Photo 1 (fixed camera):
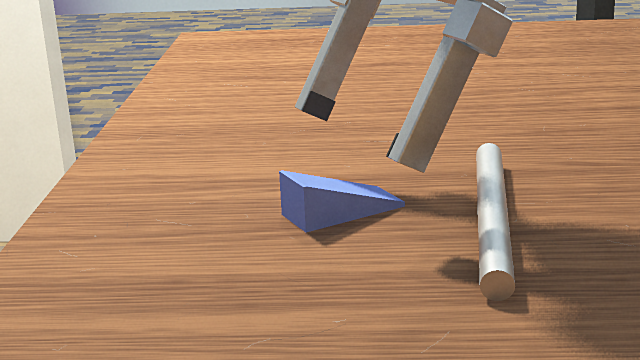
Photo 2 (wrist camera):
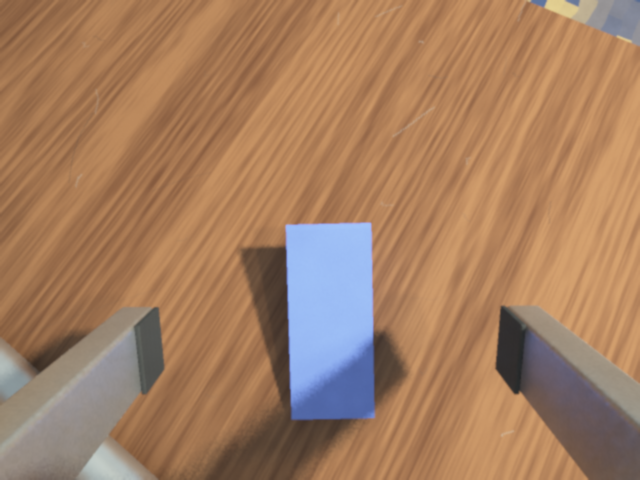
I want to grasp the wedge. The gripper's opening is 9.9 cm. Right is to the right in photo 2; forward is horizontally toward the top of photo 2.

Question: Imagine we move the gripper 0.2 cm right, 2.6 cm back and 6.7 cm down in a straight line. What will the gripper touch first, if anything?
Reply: The table
